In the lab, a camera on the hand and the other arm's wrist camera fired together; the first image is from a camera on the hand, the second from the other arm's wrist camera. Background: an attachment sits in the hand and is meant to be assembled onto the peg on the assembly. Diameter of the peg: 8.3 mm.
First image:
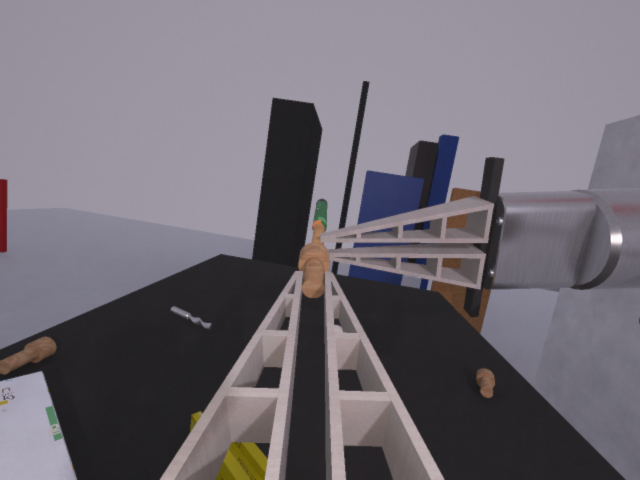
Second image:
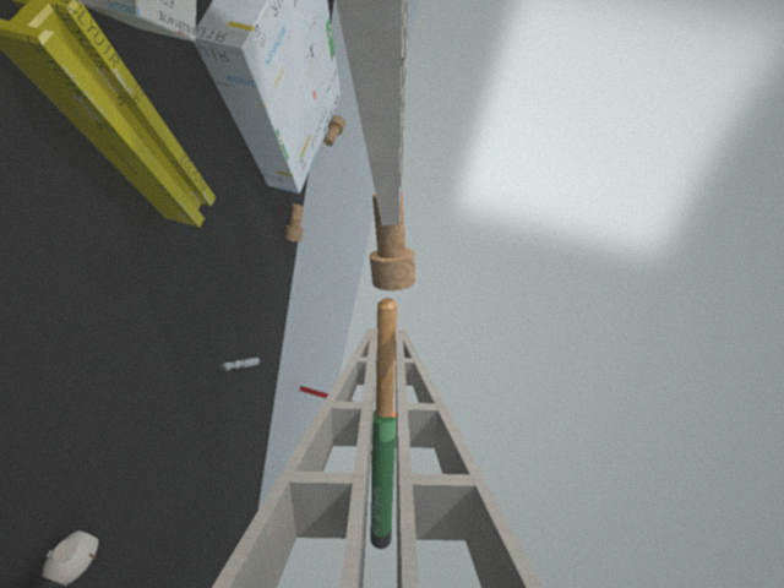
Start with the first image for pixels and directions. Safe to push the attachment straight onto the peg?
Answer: Not yet. Swing the attachment's tail end 2° to the left and 6° toward the viewer, pivoting on its leading end. Move the attachment 1 mm to the right and 2 mm away from the viewer. Then push it straight on.

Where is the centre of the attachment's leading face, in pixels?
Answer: x=314, y=255

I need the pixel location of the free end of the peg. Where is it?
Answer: x=316, y=254

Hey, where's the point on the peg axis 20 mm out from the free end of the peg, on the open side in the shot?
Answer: x=315, y=268

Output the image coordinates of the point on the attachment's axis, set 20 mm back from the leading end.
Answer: x=313, y=273

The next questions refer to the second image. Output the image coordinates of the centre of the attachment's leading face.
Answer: x=394, y=282

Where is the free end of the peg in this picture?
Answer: x=387, y=300

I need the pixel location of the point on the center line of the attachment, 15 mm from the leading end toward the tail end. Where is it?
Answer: x=391, y=245

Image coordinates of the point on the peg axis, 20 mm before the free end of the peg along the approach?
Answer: x=388, y=251

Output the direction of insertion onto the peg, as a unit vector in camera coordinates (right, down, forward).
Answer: [-0.03, 0.92, 0.39]

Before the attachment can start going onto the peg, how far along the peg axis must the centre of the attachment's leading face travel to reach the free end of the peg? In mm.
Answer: 7 mm

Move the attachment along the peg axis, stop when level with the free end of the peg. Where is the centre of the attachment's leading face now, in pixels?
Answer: x=393, y=299

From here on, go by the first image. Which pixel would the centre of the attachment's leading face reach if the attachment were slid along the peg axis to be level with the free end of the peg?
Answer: x=315, y=251
